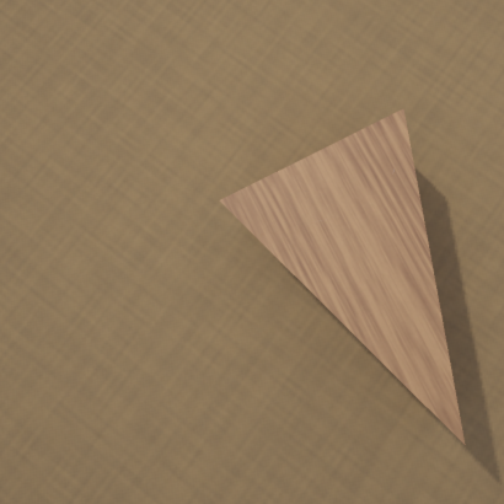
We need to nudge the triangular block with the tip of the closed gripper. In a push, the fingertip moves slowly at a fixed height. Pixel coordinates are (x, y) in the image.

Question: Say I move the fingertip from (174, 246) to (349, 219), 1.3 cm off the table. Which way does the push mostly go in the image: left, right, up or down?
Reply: right

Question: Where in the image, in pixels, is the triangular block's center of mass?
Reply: (358, 250)

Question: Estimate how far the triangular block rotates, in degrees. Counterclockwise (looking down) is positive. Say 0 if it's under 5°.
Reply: -35
